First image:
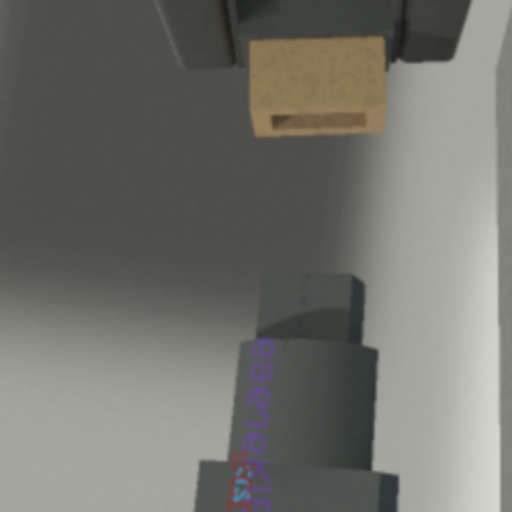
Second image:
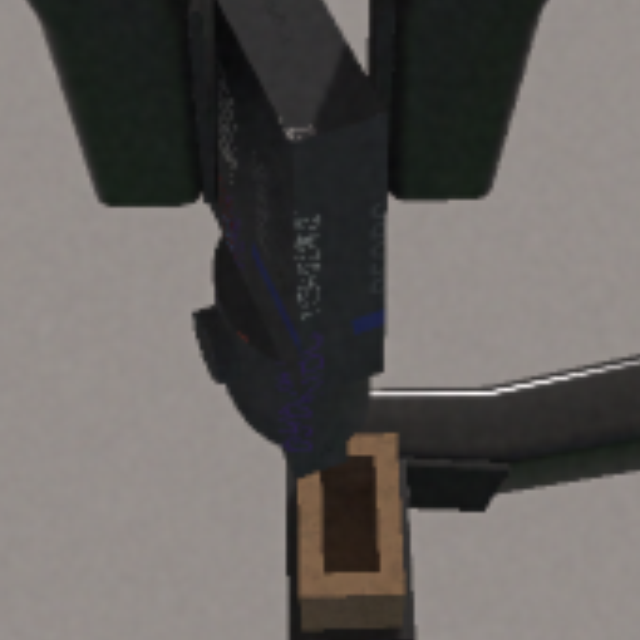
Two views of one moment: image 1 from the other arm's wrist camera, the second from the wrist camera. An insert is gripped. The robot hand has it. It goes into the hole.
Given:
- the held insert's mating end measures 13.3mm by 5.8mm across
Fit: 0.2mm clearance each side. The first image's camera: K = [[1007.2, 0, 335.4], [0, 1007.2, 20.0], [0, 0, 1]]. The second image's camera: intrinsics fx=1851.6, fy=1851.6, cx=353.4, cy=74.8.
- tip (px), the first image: (314, 277)
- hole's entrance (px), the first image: (319, 121)
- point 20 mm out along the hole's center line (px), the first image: (323, 262)
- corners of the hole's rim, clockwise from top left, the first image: (269, 114), (368, 111), (366, 127), (272, 130)
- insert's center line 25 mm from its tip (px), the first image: (298, 475)
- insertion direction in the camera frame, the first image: [-0.03, -0.90, 0.43]
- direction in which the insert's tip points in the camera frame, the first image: [0.07, -0.90, 0.43]
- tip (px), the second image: (297, 421)
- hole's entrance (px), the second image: (349, 513)
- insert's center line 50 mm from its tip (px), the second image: (285, 96)
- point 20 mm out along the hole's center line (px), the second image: (351, 435)
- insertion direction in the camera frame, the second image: [-0.01, 0.59, 0.81]
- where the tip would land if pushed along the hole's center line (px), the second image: (299, 503)
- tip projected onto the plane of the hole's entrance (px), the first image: (310, 134)
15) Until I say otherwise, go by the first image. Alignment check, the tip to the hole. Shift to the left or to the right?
right
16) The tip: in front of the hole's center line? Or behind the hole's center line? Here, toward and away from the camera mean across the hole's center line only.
behind
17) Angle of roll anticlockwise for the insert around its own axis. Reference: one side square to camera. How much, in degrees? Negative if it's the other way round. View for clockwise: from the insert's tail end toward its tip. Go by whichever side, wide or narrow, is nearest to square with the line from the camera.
23
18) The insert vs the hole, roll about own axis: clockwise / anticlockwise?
anticlockwise
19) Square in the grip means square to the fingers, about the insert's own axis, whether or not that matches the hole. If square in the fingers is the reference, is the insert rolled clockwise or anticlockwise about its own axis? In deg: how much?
anticlockwise, 21°
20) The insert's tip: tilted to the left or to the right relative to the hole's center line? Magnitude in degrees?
right, 6°
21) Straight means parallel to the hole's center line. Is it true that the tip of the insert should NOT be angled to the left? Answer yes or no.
no
